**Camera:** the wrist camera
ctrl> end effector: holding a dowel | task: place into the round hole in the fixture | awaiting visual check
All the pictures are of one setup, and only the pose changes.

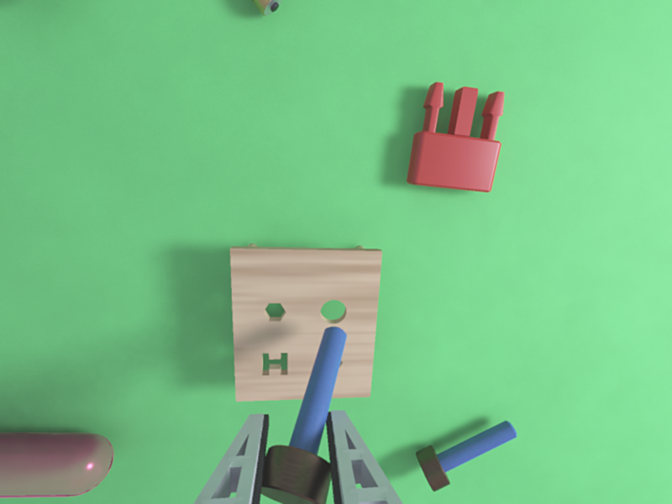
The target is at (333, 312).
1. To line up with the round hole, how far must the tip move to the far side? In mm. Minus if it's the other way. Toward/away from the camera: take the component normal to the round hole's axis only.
-2.4

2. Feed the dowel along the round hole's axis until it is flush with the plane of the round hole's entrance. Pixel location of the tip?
(333, 317)

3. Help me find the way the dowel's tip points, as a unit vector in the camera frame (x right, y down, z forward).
[0.23, -0.66, 0.71]

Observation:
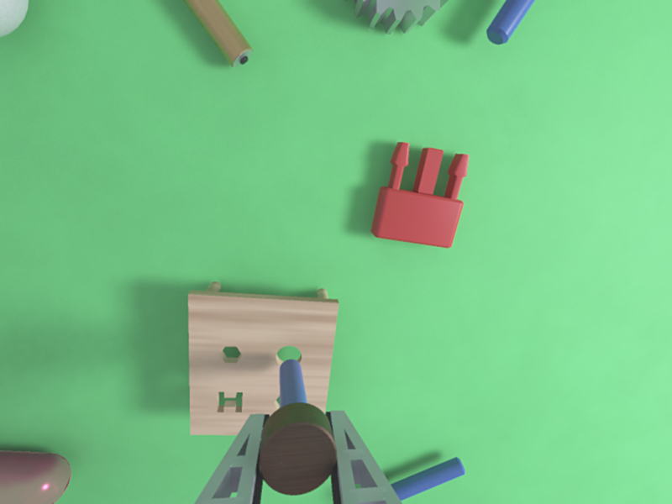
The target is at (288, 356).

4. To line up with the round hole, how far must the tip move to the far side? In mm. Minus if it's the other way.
-1.2

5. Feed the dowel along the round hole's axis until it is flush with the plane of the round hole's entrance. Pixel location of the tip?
(290, 359)

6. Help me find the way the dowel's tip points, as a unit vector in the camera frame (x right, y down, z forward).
[-0.18, -0.08, 0.98]

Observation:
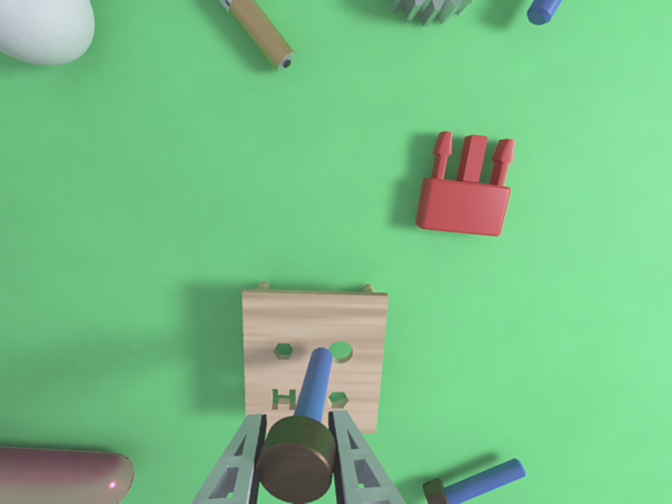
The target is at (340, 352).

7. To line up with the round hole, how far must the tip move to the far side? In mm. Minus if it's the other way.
2.9

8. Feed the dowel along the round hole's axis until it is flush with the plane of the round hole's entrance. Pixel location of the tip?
(322, 347)

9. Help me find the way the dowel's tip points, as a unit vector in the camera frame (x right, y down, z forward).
[0.09, -0.26, 0.96]

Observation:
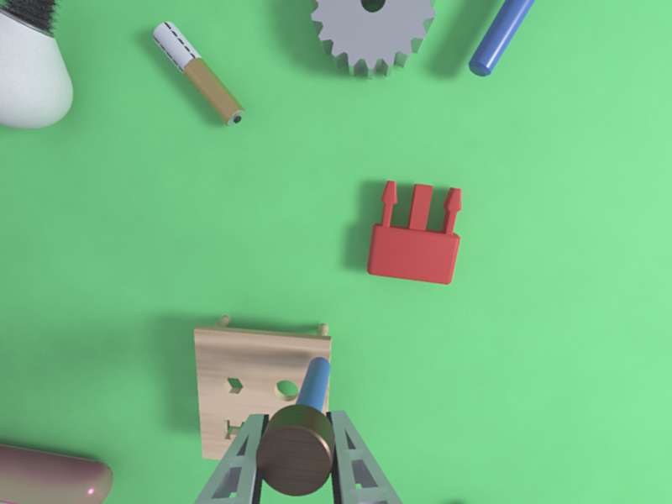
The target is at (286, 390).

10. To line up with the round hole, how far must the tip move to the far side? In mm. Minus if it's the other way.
21.2

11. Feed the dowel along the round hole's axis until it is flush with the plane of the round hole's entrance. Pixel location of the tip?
(321, 359)

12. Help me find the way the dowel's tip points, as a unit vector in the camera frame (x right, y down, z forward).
[0.08, -0.11, 0.99]

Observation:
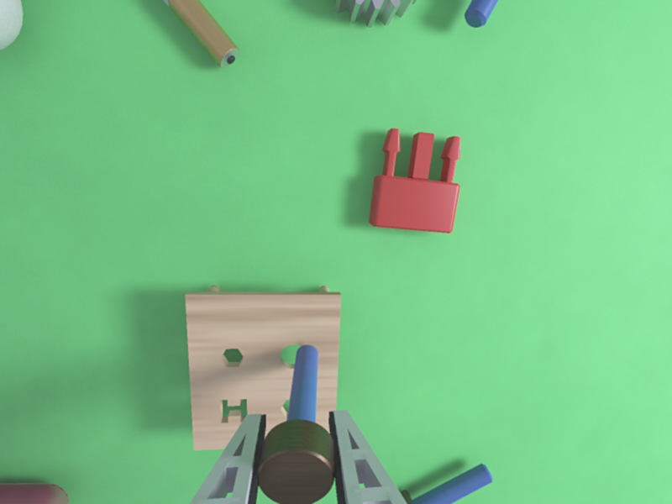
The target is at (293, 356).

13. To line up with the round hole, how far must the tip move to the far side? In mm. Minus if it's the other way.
2.1

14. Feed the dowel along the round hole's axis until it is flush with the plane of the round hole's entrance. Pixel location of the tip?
(307, 351)

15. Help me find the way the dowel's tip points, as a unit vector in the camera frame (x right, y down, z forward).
[-0.03, -0.31, 0.95]

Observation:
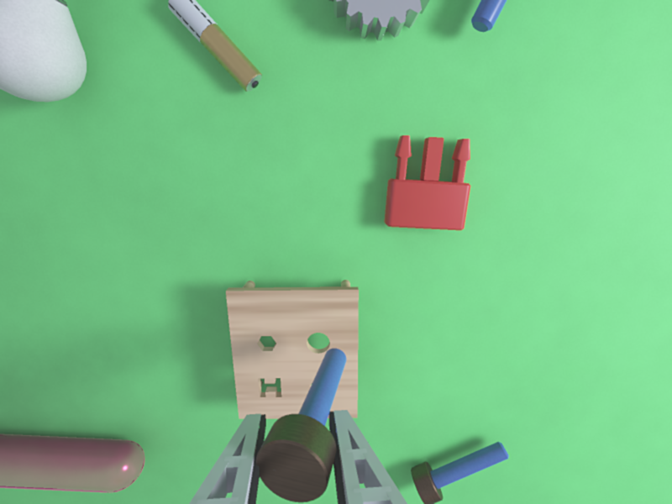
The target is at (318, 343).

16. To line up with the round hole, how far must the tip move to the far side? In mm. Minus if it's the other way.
5.9

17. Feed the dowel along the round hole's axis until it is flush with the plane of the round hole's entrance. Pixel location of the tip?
(336, 333)

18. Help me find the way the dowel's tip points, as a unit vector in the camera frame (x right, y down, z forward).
[0.22, -0.25, 0.94]

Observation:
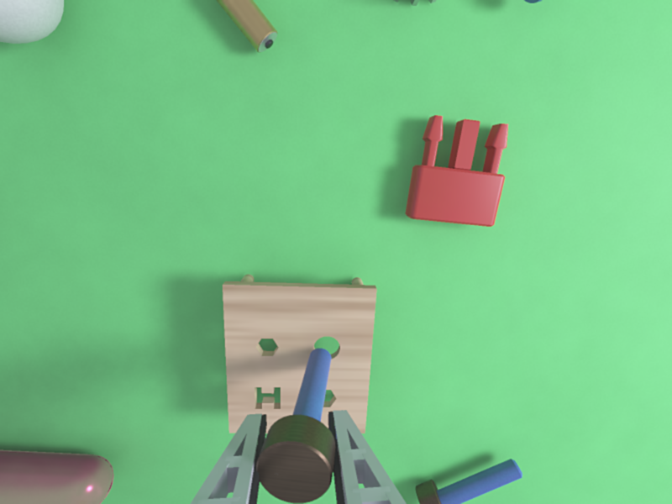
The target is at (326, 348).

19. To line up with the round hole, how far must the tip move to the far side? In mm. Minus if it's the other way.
-3.4

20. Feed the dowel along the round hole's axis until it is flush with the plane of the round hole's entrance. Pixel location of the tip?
(320, 355)

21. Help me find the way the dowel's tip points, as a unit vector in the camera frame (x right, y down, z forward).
[0.08, -0.25, 0.97]
